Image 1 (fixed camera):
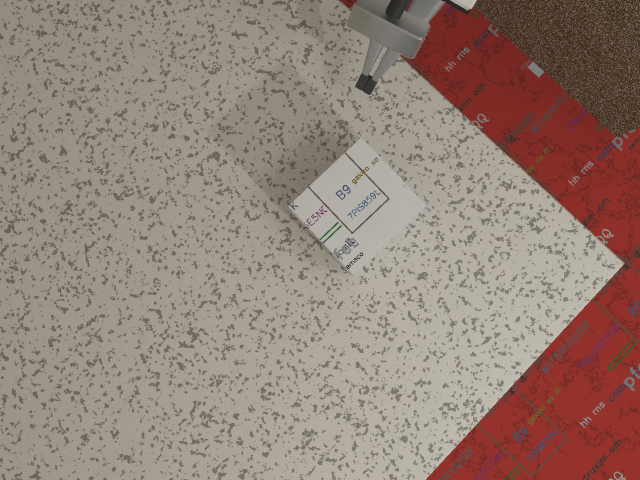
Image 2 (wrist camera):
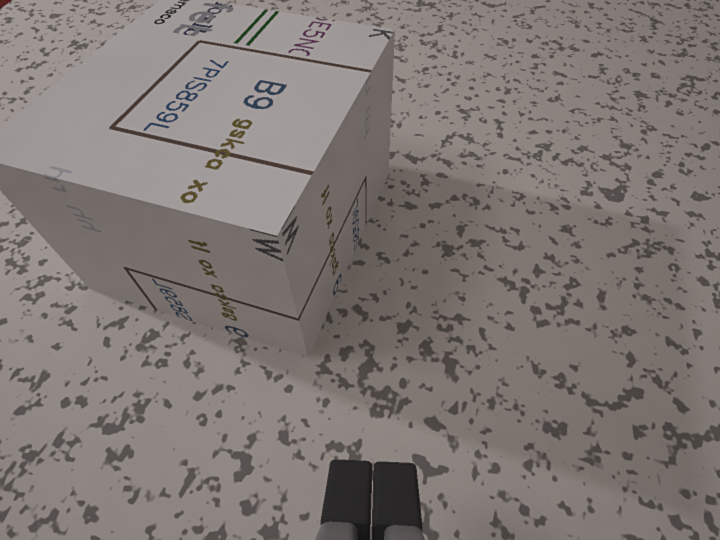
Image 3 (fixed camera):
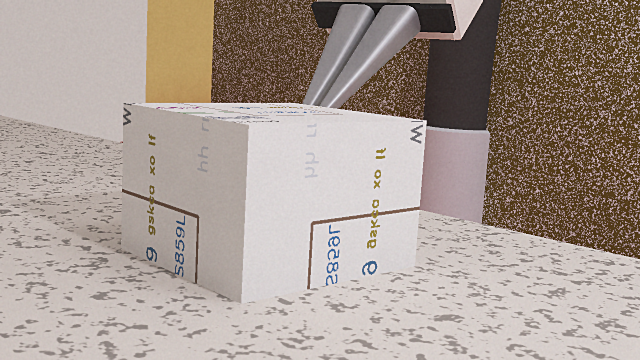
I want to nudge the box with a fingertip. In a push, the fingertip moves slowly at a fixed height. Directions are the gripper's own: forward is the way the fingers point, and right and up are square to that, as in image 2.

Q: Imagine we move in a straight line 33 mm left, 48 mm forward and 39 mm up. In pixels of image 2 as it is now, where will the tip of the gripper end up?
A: (264, 242)

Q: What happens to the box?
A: It slides along with almost no turn.

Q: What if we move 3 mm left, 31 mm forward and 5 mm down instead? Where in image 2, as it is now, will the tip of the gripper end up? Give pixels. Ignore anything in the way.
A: (364, 413)

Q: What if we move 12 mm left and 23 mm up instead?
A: (317, 377)

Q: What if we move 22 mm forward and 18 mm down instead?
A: (372, 473)
